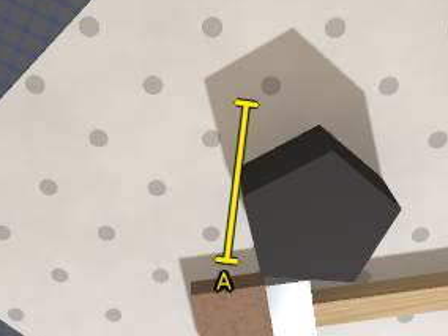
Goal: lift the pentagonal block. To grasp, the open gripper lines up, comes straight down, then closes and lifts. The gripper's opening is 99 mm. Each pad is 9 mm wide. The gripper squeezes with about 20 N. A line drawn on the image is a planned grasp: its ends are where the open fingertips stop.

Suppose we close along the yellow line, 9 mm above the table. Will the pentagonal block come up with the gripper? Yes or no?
No
